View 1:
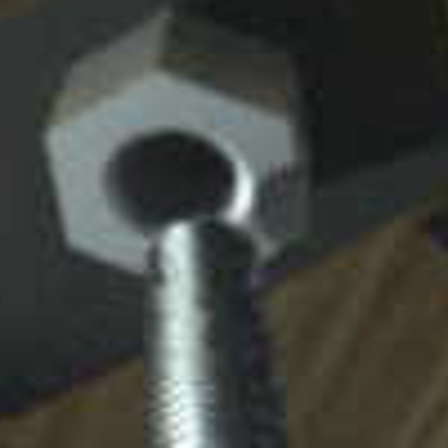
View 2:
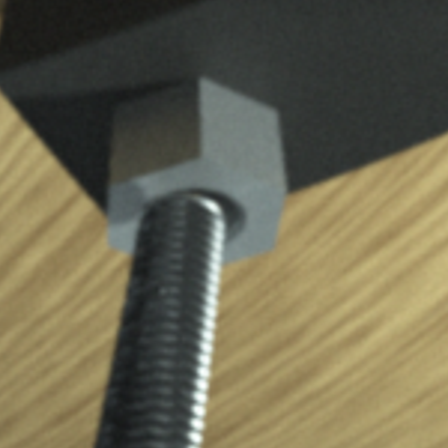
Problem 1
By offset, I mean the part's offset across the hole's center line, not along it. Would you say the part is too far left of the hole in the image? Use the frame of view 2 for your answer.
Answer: Yes
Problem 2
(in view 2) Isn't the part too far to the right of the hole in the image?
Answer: No
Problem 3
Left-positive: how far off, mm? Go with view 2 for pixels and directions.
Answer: 1.1 mm
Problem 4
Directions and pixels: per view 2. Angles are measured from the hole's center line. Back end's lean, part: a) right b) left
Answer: b
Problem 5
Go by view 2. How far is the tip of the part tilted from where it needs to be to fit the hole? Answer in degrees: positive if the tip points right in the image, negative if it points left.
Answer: +6°
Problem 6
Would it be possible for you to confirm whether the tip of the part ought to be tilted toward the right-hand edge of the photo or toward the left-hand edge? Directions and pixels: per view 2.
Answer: It ought to be tilted toward the left-hand edge.
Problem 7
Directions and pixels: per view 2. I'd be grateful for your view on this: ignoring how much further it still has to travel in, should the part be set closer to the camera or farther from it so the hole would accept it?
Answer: farther
